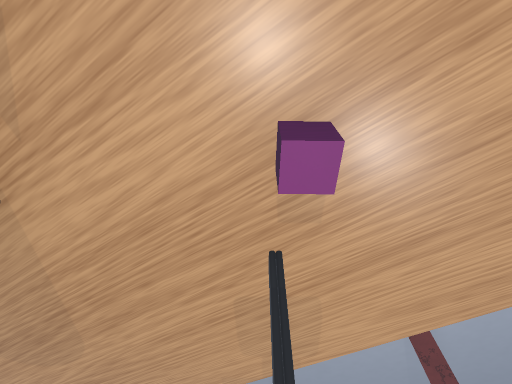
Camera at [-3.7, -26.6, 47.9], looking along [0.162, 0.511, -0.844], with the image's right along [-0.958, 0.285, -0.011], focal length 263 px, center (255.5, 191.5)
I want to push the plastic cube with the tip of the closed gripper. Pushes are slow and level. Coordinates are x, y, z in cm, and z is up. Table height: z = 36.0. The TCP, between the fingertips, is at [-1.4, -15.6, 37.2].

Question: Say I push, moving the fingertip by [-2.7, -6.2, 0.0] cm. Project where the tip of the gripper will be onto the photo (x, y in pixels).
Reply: [300, 147]

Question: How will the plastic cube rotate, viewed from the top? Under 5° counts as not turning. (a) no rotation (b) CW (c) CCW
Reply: b
